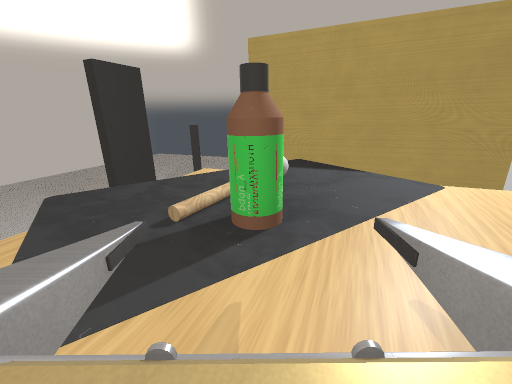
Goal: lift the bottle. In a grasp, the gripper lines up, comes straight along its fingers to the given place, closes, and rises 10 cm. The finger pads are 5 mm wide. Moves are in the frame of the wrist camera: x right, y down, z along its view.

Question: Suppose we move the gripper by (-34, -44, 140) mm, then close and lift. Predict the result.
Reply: A finger hits the bottle on the way in.

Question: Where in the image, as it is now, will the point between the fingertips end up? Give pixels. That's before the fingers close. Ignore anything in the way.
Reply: (224, 163)

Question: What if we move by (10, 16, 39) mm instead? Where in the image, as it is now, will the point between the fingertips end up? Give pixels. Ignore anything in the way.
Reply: (275, 242)

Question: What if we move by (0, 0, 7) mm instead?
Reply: (259, 222)
